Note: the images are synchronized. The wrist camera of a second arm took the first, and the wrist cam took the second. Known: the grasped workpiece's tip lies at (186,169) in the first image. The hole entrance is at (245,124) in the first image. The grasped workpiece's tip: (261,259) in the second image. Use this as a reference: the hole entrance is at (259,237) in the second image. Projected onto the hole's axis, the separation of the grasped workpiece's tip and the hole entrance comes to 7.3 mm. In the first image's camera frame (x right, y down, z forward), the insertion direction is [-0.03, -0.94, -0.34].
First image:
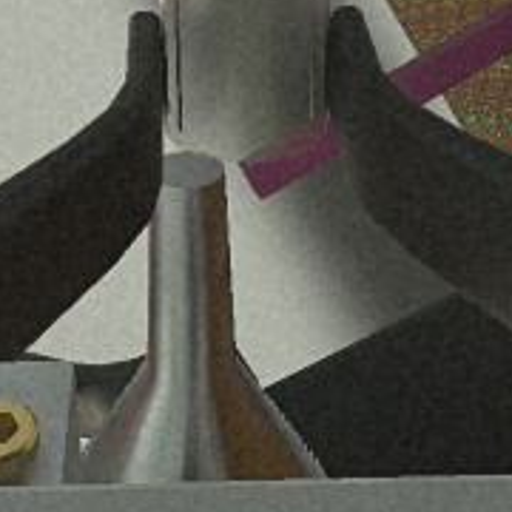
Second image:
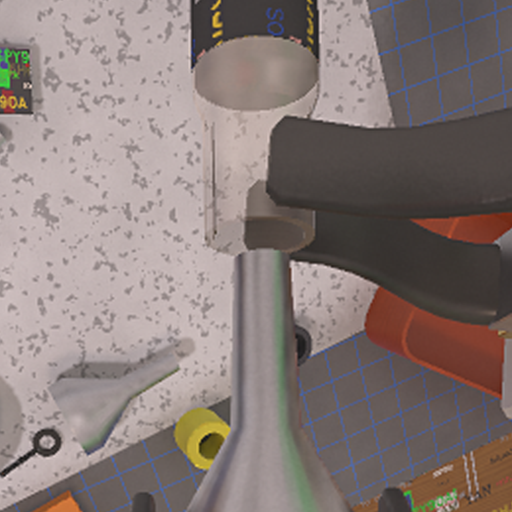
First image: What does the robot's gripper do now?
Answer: Move the grasped workpiece 8.1 mm to the right. Then push it straight in.
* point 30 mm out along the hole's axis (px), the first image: (246,311)
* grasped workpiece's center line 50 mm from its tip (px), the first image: (194,457)
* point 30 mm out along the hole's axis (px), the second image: (263,387)
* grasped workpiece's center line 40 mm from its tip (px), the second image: (267,471)
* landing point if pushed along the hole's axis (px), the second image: (260,221)
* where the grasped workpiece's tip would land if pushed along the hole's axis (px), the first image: (185,121)
